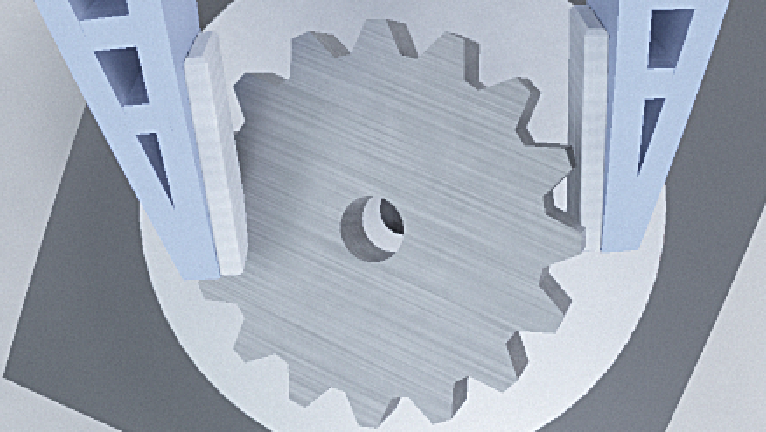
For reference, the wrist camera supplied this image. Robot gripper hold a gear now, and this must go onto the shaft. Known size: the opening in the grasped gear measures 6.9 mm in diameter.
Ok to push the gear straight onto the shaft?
No. Swing the gear's back end 14 degrees right, pivoting on its leading end. Move the gear 0.9 mm right. Then guide it straight on.
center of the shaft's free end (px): (404, 210)
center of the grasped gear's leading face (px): (392, 220)
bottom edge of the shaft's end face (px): (404, 224)
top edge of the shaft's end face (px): (404, 196)
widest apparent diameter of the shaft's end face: 28 px
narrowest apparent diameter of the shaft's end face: 28 px
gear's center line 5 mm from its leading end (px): (378, 226)
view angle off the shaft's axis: 7 degrees
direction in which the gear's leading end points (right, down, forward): [0.33, -0.15, 0.93]

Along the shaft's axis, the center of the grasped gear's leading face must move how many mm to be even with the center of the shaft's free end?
Hard to tell from nearly end-on: roughly 0 to 10 mm. A side view would settle it.
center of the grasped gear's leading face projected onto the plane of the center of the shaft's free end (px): (397, 211)
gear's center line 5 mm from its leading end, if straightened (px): (389, 226)
